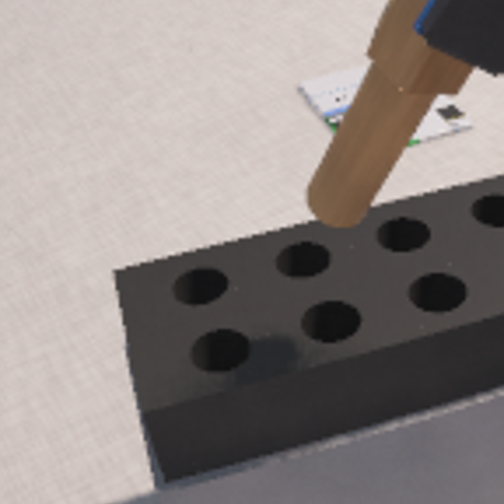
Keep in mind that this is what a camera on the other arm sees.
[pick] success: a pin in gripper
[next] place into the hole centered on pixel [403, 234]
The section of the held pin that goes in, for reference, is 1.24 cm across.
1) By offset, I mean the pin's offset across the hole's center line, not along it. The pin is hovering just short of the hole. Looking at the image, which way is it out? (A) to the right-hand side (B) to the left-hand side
B
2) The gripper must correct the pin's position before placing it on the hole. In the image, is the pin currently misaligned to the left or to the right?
To the left
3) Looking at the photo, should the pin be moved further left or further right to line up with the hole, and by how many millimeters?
Further right, 14.4 mm
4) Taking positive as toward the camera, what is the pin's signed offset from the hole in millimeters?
+29.2 mm
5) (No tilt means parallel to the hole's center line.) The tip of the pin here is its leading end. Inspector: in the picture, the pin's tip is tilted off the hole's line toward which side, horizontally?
Left
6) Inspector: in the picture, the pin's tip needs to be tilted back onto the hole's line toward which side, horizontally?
Right
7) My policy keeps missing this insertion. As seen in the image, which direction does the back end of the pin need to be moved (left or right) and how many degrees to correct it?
Left, 22 degrees
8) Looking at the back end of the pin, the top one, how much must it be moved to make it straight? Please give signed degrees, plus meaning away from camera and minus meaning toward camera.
+18°
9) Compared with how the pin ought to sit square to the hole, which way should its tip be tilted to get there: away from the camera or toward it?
Toward it
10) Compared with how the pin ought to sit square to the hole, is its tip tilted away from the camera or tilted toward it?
Away from the camera
